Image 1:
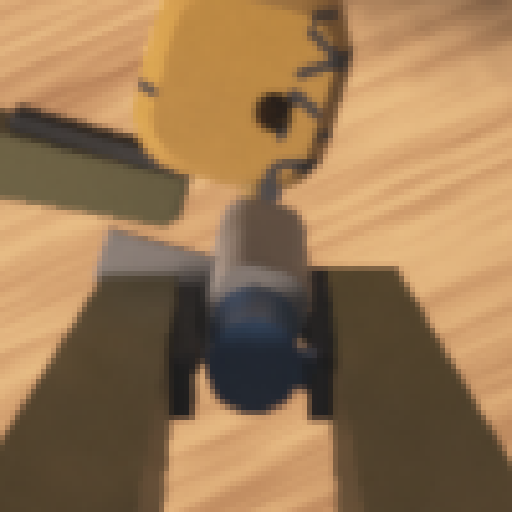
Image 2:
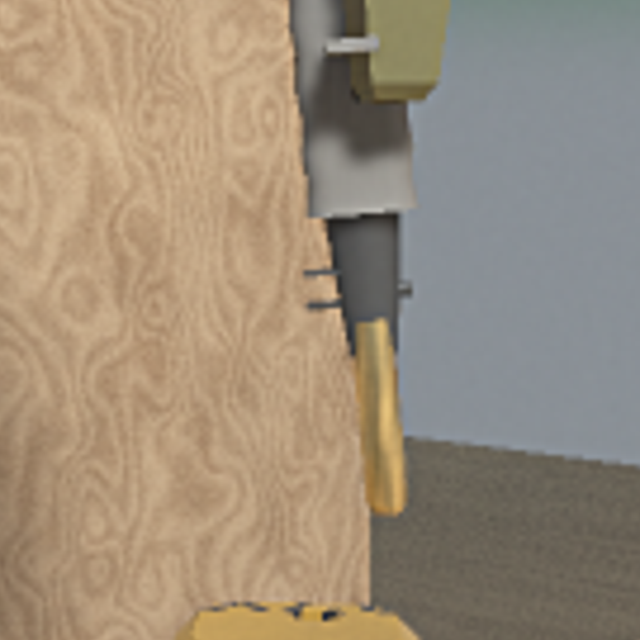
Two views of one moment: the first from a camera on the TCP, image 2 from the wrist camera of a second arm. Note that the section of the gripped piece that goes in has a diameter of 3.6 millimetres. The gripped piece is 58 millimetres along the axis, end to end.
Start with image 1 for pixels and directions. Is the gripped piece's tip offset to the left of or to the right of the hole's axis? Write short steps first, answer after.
Tip at (257, 197), hole at (275, 112)
Gap along the axis ≈ 9.0 mm
Pushed straight in, it lands at (257, 169)
Its miss has a component of 18.5 px left
Scale that way ≈ 10.28 px/mm
Offset = 18.5 / 10.28 = 1.8 mm
Answer: Left
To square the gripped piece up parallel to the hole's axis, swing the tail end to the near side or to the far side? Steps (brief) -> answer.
If it were straight, the gripped piece would be seen about 17° from end-on
It's seen about 11° from end-on
Its tail end leans 17 - 11 = 6° to the near side, so its tip points to the far side
Answer: Far side
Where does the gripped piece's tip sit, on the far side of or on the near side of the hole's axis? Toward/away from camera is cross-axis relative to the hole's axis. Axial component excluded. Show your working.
Image 1: tip at (257, 197), hole at (275, 112)
Image 2: tip at (387, 511), hole at (315, 614)
Let g be the gap along the axis, d the offset away from image 1's camera, and s the offset to the right in image 1
s ≈ -1.8 mm
In image 1 it looks 7.8 mm out along the axis: 0.25 g + 0.97 d + 0.02 s = 7.8
In image 2 it looks 8.7 mm out along the axis: 0.97 g + 0.07 d + 0.22 s = 8.7
Solving: g = 9.0 mm, d = 5.8 mm
Answer: Far side
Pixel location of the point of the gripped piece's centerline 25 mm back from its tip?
(255, 255)
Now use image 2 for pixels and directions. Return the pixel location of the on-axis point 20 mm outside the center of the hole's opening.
(318, 381)
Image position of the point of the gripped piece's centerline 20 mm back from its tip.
(367, 277)
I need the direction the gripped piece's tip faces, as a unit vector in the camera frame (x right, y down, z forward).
[0.09, 0.98, 0.15]
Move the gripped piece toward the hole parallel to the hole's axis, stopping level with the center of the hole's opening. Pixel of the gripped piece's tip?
(385, 616)
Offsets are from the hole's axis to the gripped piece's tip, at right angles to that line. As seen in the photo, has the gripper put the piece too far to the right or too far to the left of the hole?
It has put it too far to the right.
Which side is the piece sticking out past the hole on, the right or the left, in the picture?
right
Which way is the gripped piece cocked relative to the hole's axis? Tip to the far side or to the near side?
Far side
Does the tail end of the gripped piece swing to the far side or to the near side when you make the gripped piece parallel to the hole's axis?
Far side
